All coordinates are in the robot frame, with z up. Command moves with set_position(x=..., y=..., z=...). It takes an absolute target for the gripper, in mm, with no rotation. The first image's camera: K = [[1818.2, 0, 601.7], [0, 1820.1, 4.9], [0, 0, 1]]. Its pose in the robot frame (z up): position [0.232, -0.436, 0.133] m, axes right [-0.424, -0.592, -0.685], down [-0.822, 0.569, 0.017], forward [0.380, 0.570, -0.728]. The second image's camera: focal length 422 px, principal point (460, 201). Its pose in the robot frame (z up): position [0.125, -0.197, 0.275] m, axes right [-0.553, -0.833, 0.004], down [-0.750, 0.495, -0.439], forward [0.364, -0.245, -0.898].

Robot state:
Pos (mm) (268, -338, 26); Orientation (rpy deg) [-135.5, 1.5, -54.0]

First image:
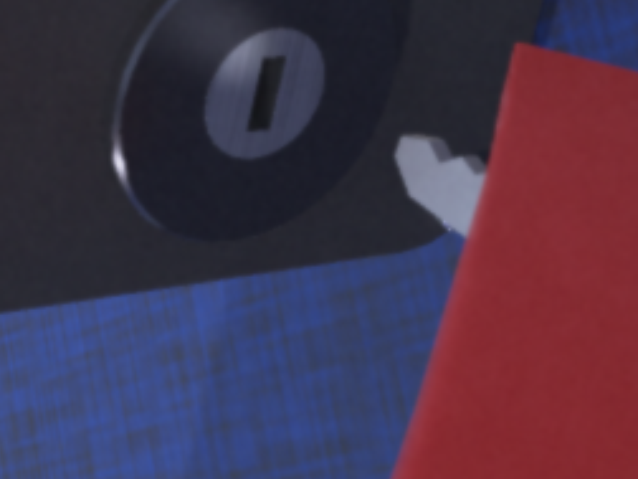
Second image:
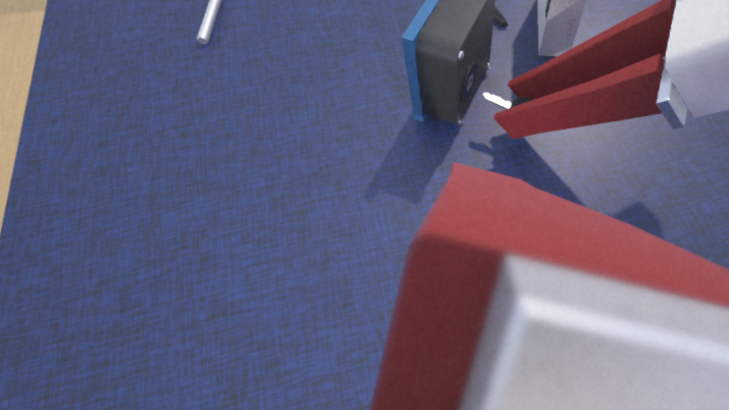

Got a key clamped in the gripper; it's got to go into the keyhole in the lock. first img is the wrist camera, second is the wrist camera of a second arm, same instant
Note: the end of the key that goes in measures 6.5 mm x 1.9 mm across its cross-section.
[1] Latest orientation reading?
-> [-135.5, 1.5, -54.0]
